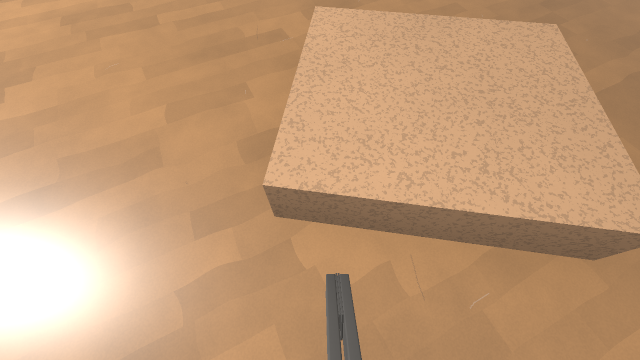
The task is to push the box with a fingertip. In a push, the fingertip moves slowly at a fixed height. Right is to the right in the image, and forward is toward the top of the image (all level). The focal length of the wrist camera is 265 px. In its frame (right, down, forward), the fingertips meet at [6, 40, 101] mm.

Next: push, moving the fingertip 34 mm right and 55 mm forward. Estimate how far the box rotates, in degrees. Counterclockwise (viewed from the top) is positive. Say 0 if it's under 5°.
0
